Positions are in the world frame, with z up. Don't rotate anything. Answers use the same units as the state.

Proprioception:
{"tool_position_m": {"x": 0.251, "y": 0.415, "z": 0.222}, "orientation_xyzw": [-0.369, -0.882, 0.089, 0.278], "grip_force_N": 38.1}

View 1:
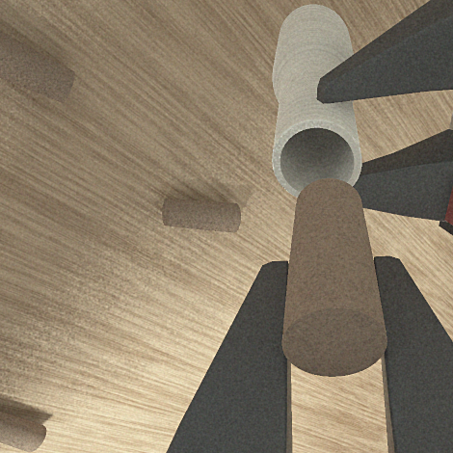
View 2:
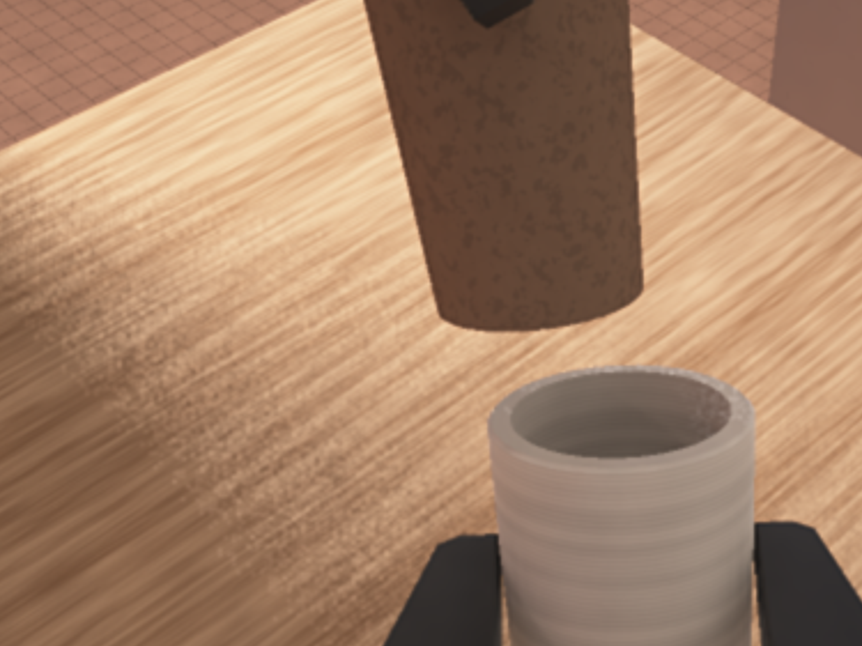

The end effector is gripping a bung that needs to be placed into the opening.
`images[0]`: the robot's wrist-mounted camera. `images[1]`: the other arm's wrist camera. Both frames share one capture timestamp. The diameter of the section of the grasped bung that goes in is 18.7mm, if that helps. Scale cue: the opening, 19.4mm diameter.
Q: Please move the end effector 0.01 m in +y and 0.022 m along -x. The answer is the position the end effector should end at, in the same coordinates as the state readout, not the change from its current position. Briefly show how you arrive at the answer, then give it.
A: Now at {"x": 0.251, "y": 0.415, "z": 0.222}
Move by {"x": -0.022, "y": 0.010, "z": 0.000}
x: 0.251 - 0.022 = 0.229
y: 0.415 + 0.010 = 0.425
z: 0.222 + 0.000 = 0.222
Final answer: {"x": 0.229, "y": 0.425, "z": 0.222}
